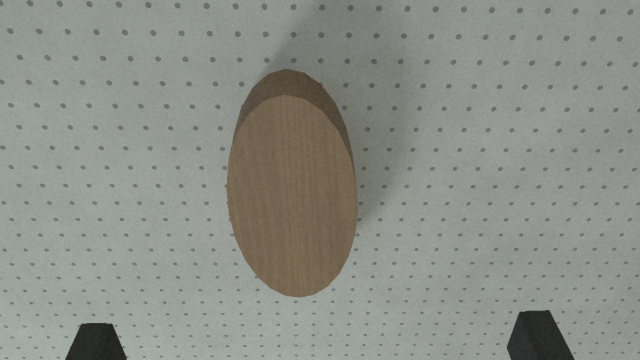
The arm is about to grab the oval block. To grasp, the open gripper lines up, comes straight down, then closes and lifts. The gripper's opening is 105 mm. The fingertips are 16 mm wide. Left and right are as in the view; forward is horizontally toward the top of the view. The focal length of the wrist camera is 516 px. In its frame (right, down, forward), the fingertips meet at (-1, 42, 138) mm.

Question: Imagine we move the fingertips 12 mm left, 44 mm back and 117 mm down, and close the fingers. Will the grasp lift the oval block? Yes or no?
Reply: Yes

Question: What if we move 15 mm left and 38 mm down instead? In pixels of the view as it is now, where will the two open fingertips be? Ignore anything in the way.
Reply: (108, 240) and (430, 232)

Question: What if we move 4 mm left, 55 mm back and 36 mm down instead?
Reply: (168, 344) and (439, 337)
